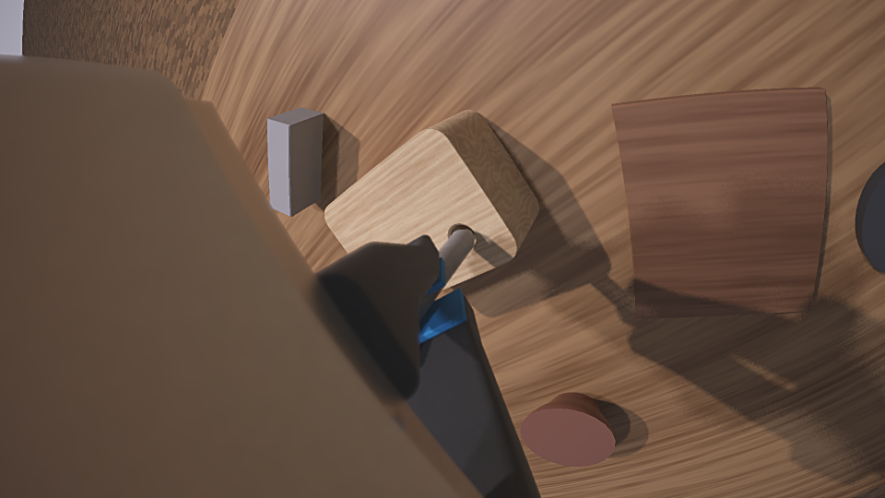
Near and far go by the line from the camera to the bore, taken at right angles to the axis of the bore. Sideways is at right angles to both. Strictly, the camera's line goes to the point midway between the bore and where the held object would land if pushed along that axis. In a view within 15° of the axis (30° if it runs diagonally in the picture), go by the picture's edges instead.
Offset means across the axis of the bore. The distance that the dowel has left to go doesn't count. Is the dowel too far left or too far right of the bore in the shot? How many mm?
Right, 0.6 mm
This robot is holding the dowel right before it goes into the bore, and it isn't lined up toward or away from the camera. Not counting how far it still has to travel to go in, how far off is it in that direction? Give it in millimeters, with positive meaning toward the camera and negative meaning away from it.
+3.2 mm
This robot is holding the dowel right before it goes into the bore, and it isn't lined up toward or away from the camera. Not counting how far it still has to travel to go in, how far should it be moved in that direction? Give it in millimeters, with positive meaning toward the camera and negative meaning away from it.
-3.2 mm
